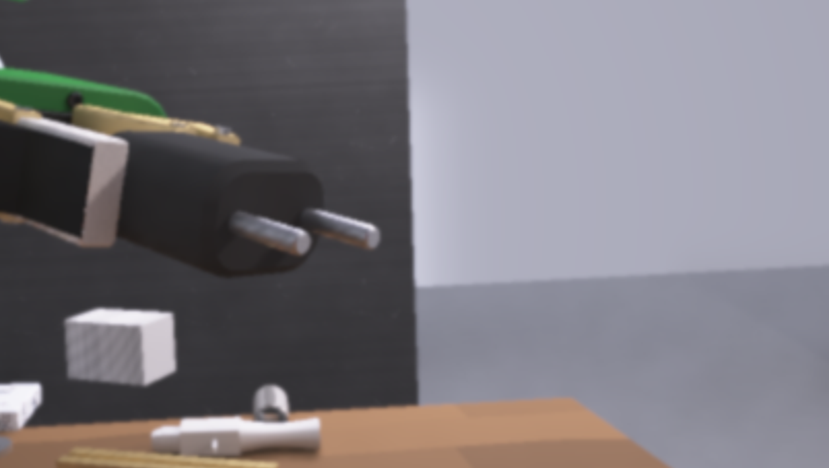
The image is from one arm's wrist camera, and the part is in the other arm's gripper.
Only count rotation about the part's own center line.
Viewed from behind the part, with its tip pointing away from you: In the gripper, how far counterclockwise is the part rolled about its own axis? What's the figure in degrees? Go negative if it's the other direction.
-3.2
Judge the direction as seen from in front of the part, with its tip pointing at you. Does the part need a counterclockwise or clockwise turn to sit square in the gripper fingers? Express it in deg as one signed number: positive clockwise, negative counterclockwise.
3.2
